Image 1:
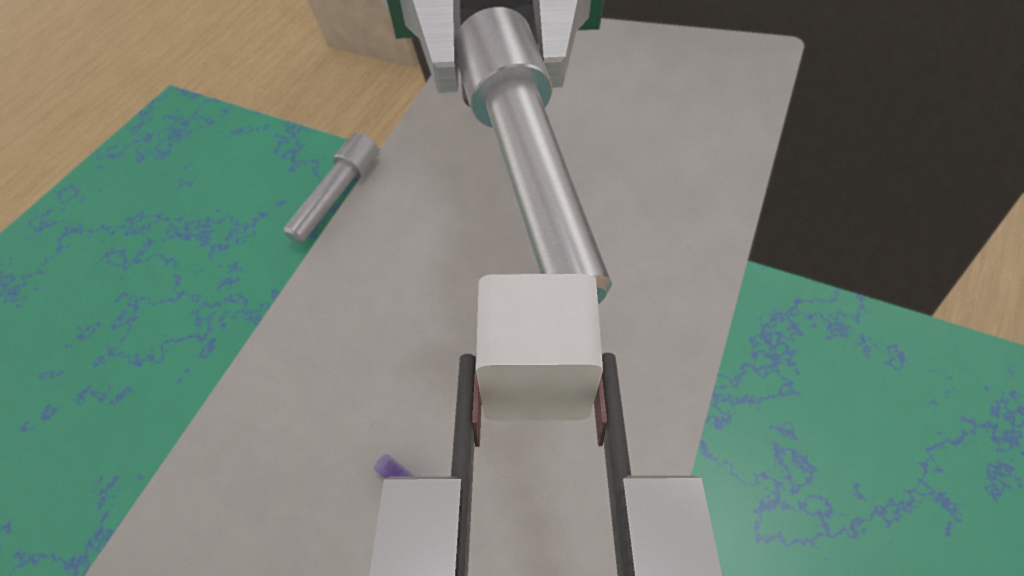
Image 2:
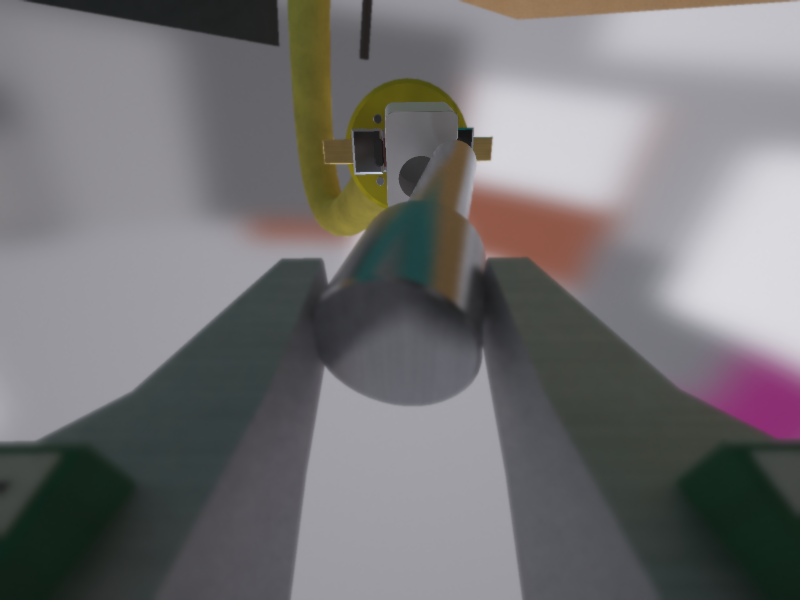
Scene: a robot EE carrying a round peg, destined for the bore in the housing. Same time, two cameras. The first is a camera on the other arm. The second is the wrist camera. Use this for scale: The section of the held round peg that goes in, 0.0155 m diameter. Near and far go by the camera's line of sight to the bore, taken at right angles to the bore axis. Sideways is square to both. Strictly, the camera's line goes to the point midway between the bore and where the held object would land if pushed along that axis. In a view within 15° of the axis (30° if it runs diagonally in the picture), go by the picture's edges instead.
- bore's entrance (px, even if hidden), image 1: (536, 302)
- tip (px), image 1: (583, 300)
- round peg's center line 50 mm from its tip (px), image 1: (528, 144)
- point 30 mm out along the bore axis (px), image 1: (533, 194)
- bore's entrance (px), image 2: (420, 178)
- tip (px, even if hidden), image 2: (453, 162)
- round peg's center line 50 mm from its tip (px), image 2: (434, 222)
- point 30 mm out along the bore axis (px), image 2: (428, 211)
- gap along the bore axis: 4 mm
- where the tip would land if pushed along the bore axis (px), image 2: (452, 159)
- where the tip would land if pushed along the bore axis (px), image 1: (583, 315)
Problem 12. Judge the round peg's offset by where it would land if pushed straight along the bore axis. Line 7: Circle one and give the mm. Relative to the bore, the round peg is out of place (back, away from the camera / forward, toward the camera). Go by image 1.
Back, away from the camera, 7 mm
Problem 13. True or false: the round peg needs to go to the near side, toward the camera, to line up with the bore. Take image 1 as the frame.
True
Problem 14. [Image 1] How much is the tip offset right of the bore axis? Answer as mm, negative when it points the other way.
+11
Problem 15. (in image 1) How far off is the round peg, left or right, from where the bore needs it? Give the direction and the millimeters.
11 mm right
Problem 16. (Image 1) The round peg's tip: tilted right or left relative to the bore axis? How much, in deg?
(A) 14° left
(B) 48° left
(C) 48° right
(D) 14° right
D
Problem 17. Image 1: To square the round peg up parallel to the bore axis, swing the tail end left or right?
right
